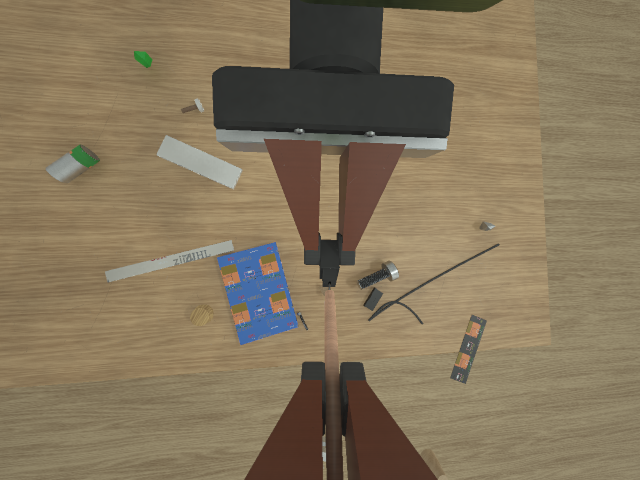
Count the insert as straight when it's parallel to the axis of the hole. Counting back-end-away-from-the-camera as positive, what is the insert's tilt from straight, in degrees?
-13 degrees
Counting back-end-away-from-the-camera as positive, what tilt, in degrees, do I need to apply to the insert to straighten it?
13 degrees
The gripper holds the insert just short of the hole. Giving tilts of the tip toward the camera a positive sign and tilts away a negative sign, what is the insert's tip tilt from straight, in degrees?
-13°
